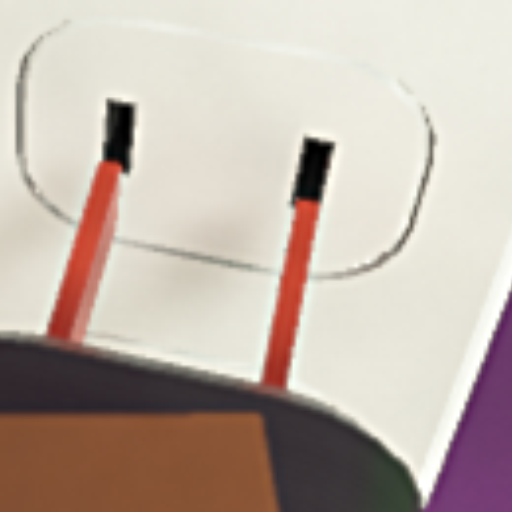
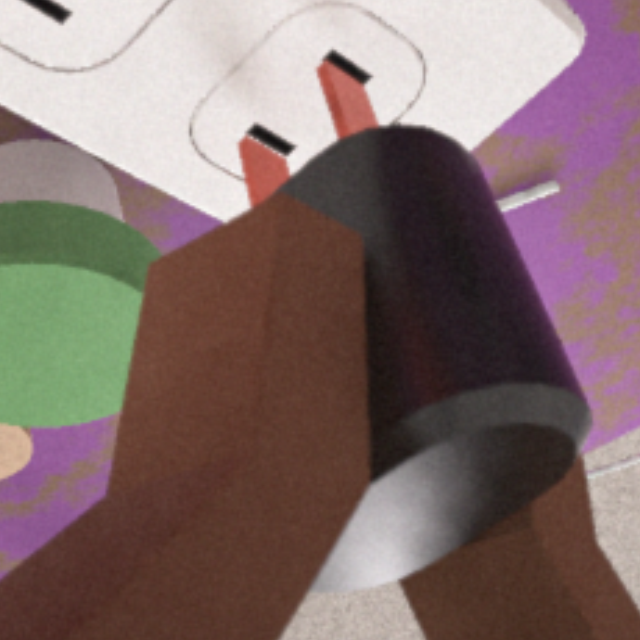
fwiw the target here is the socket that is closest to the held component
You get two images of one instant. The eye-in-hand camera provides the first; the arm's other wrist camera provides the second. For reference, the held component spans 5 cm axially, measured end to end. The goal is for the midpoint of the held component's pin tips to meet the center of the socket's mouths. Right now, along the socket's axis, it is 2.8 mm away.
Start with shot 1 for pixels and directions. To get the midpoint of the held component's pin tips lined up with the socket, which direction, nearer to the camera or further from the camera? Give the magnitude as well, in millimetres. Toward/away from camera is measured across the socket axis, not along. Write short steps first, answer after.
Shot 1: tip at [204, 209], socket at [214, 156]
Shot 2: tip at [299, 113], socket at [308, 104]
Let g be the gap along the axis, d the offset away from shot 1's camera, and s the offset to the right in shot 1
s ≈ 0.2 mm
In shot 1 it looks 3.5 mm out along the axis: 0.73 g + 0.69 d = 3.5
In shot 2 it looks 0.6 mm out along the axis: 0.66 g - 0.66 d + 0.36 s = 0.6
Solving: g = 2.9 mm, d = 2.1 mm
Answer: 2.1 mm nearer

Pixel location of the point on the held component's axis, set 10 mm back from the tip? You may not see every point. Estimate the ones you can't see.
[174, 330]

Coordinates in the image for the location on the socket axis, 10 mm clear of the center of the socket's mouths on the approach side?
[185, 271]

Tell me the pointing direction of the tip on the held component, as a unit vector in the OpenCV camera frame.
[0.28, -0.73, 0.62]

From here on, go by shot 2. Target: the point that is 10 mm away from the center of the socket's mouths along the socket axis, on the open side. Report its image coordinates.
[327, 164]

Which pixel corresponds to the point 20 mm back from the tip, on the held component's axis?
[337, 244]

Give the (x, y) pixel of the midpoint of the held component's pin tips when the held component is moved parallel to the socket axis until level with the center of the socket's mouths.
[295, 97]

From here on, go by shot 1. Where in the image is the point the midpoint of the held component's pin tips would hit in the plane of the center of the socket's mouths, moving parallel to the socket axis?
[212, 178]

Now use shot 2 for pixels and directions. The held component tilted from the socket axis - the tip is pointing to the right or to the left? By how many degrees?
1° right

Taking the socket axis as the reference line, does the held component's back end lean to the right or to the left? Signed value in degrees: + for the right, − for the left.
-1
